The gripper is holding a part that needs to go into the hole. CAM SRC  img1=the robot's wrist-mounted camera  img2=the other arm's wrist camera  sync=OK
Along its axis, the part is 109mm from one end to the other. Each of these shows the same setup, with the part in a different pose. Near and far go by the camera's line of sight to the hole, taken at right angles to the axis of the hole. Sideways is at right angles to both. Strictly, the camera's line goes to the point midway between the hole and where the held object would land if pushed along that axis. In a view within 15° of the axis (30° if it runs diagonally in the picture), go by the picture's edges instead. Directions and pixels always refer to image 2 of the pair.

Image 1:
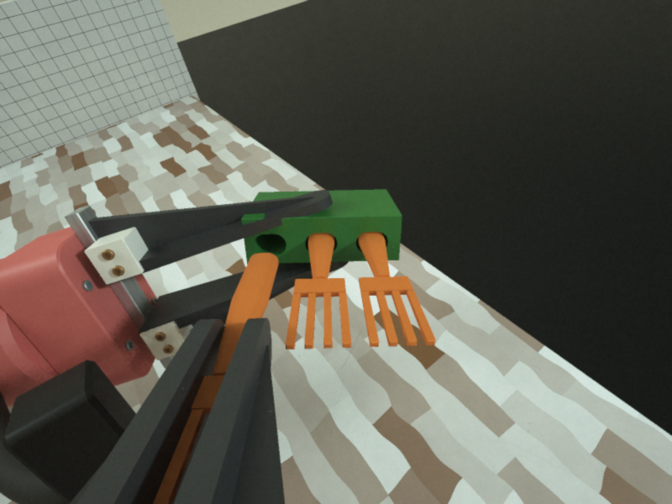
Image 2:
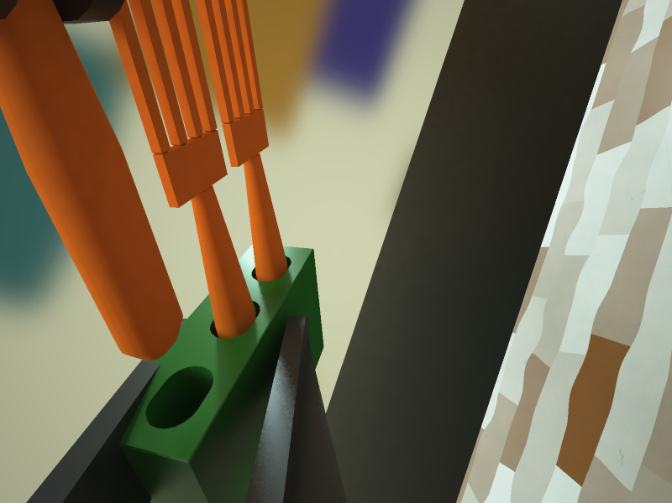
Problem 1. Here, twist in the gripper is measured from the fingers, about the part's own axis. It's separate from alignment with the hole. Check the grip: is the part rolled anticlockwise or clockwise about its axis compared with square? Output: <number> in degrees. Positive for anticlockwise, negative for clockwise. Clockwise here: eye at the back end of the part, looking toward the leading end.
0

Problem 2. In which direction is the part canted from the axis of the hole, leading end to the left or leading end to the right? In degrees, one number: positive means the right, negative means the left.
0

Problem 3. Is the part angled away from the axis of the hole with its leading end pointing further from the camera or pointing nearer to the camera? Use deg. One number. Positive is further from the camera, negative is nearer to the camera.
0

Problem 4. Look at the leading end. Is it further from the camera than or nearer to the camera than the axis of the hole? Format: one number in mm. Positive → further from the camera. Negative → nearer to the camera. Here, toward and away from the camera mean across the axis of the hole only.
0.0

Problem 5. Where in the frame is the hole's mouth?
(180, 394)

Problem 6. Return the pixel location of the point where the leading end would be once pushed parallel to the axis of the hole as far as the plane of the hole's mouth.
(180, 394)

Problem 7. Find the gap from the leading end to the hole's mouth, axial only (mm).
14.1 mm

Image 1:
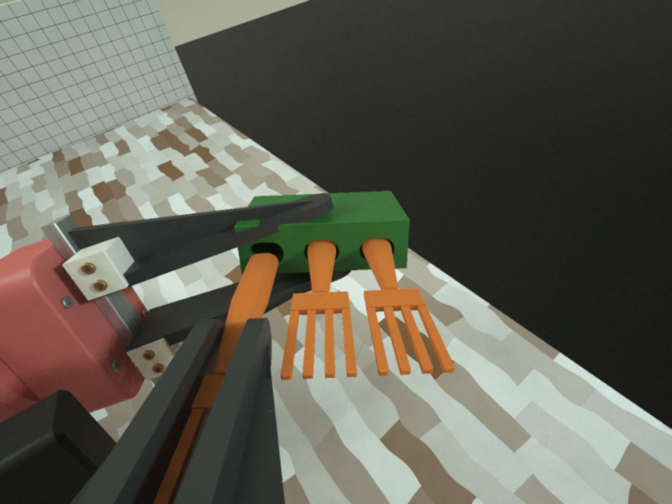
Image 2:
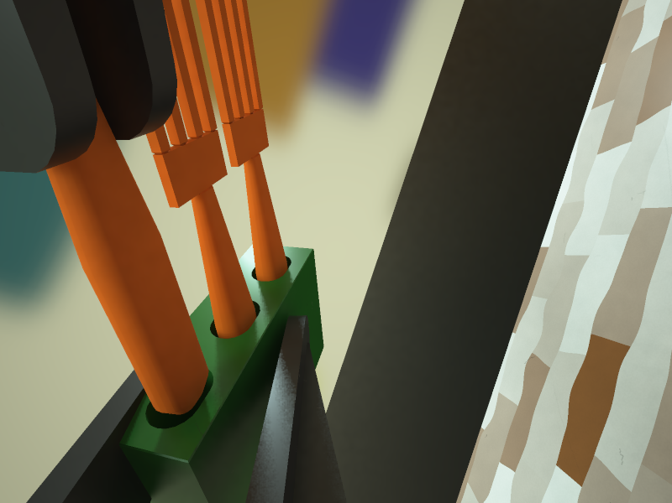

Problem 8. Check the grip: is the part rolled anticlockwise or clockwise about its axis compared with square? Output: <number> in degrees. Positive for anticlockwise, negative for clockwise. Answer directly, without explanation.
0

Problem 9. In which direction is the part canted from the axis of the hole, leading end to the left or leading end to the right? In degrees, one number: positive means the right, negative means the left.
0

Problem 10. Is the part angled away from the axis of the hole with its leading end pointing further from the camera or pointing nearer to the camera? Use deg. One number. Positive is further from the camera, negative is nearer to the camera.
0

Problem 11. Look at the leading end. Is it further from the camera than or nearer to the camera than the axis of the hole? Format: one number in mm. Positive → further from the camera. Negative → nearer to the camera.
-1.9

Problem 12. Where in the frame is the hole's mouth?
(180, 394)

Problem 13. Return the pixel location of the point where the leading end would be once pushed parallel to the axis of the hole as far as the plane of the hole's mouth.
(187, 398)

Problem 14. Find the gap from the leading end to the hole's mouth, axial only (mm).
0.2 mm

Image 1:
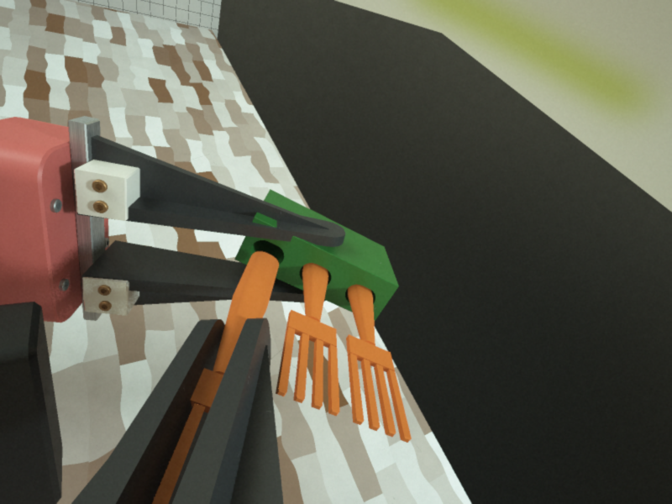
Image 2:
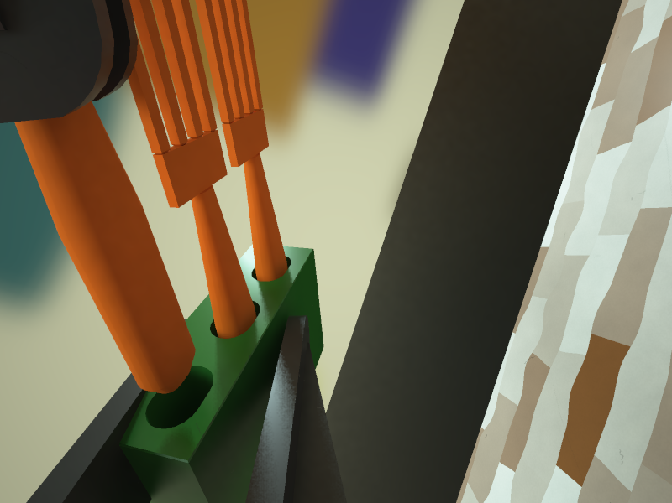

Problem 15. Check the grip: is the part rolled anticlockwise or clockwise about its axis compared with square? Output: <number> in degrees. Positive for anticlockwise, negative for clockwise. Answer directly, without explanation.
-29

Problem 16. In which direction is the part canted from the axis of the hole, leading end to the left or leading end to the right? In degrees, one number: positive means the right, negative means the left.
0

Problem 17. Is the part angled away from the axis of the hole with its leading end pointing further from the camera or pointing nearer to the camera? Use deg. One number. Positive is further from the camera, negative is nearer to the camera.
0

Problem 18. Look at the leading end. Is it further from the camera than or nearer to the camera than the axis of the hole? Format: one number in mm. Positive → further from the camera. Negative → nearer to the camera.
+0.1

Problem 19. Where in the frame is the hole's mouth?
(180, 394)

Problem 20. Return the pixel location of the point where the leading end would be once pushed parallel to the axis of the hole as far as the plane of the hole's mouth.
(180, 394)

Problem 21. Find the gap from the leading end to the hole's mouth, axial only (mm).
5.0 mm
